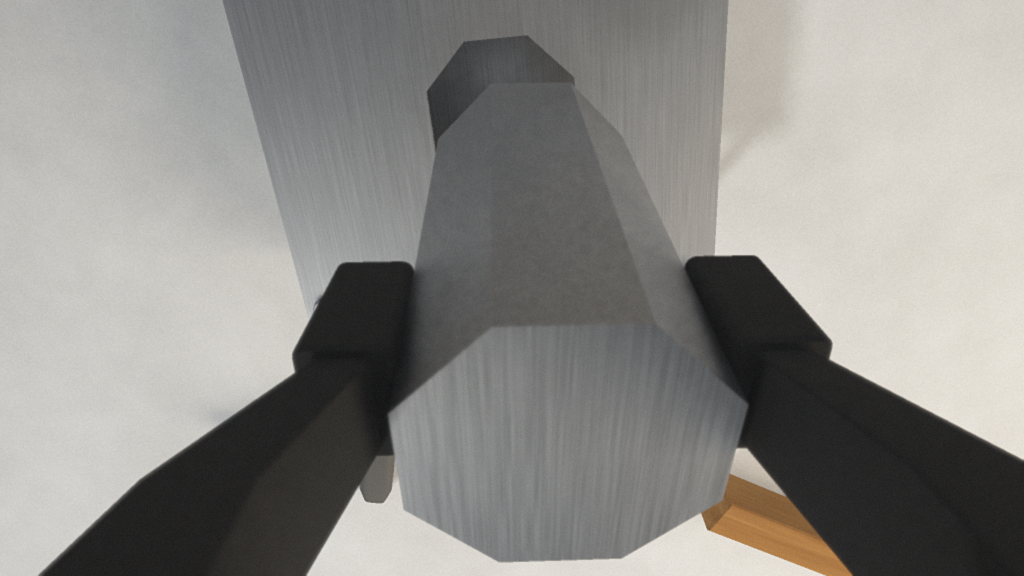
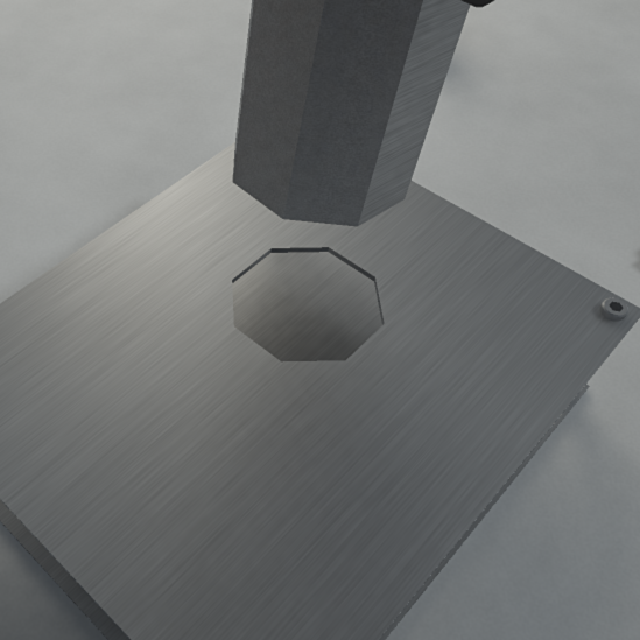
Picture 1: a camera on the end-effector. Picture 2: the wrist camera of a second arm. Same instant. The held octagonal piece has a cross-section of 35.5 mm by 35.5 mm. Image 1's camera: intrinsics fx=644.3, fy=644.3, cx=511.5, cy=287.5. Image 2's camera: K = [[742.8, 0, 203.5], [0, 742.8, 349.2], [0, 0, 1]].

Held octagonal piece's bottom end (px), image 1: (529, 172)
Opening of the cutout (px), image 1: (503, 115)
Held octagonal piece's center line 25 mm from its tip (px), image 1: (537, 233)
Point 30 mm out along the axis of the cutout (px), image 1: (503, 147)
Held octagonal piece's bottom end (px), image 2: (317, 169)
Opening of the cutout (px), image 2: (306, 301)
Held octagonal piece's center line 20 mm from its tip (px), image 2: (336, 82)
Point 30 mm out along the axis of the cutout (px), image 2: (319, 211)
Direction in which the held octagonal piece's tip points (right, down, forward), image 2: [-0.07, 0.65, 0.75]
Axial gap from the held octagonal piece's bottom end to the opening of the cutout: 36.0 mm
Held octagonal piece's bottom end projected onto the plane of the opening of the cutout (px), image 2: (302, 281)
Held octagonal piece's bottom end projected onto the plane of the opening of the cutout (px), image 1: (523, 130)
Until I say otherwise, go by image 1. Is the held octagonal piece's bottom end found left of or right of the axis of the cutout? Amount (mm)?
5.2 mm right
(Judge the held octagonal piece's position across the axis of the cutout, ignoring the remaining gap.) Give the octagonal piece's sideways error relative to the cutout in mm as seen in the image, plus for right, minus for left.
+5.2 mm
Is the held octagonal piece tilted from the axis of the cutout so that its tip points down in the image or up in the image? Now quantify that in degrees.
7 deg up
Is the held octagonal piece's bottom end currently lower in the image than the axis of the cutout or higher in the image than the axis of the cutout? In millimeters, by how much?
3.6 mm lower
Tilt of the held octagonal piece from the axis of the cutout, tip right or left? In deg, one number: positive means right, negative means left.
-1
